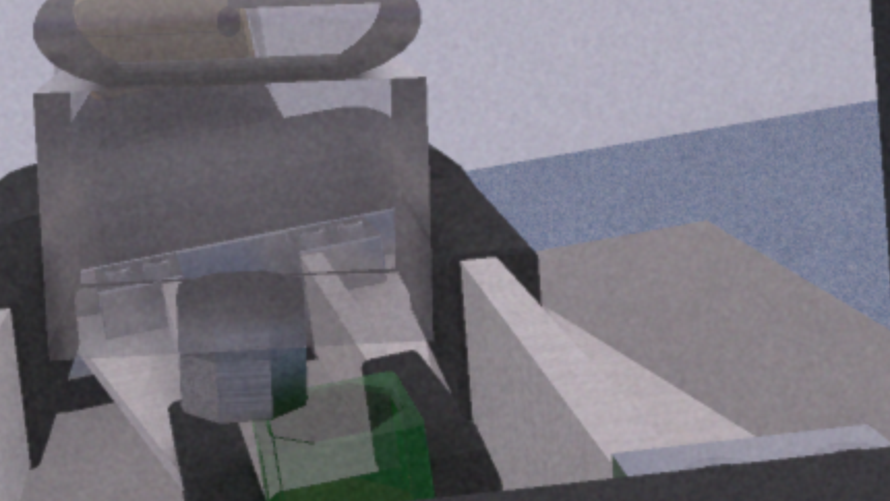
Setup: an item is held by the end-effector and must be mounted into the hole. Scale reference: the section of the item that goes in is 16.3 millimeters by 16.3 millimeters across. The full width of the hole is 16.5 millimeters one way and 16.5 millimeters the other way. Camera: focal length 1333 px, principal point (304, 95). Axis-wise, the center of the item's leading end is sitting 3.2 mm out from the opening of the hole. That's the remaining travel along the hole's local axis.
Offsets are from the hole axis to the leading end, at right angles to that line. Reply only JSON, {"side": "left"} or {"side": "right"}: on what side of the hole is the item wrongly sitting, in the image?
{"side": "left"}
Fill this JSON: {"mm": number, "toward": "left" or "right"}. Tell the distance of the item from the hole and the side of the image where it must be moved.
{"mm": 11, "toward": "right"}
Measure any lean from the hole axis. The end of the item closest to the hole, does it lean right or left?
It leans left.
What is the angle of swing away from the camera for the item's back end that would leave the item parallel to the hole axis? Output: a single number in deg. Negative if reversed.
-1
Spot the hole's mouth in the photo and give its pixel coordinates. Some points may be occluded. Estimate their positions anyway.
(332, 411)
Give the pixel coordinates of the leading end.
(244, 400)
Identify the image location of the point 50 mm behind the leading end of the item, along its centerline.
(228, 18)
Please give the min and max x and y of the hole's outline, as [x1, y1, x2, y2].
[269, 385, 397, 438]
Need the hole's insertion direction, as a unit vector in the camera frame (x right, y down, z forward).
[0.15, 0.98, 0.14]
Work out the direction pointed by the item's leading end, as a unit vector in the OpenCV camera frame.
[0.04, 0.99, 0.12]
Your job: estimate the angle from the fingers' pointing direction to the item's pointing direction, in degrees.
91 degrees
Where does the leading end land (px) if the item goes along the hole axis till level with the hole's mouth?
(248, 423)
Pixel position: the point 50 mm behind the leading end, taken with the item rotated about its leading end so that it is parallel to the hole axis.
(181, 24)
